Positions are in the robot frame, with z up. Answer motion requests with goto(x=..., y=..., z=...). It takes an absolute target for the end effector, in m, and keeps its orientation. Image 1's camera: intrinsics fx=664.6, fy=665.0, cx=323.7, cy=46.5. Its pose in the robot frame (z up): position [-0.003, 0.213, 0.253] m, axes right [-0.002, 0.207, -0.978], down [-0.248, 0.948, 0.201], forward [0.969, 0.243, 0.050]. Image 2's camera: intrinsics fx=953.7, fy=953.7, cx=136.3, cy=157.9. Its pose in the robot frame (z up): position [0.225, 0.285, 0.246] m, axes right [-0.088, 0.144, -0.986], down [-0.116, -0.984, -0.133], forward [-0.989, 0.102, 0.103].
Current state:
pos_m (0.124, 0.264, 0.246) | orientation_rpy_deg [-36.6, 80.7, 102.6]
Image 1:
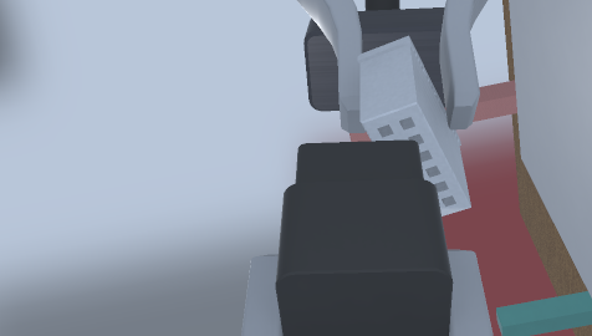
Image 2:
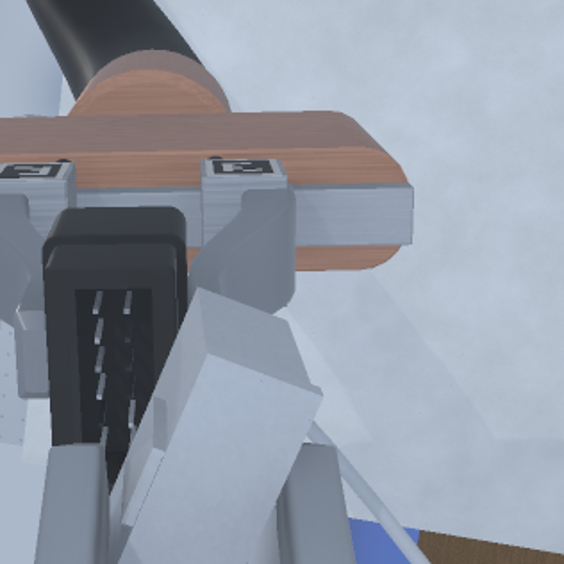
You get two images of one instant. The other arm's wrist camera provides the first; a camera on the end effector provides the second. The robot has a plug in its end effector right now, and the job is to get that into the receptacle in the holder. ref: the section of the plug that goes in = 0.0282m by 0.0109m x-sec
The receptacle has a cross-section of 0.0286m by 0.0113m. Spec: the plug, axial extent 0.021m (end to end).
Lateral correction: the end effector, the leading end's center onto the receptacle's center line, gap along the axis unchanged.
goto(x=0.122, y=0.257, z=0.256)
